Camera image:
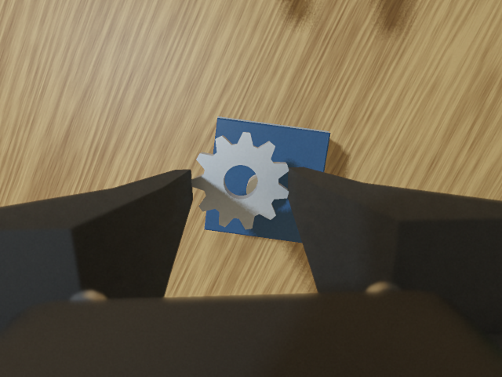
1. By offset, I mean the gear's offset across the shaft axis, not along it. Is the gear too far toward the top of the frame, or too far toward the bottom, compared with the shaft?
Too far toward the top

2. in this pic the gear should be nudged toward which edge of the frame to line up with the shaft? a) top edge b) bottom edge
b

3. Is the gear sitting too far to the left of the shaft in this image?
Yes
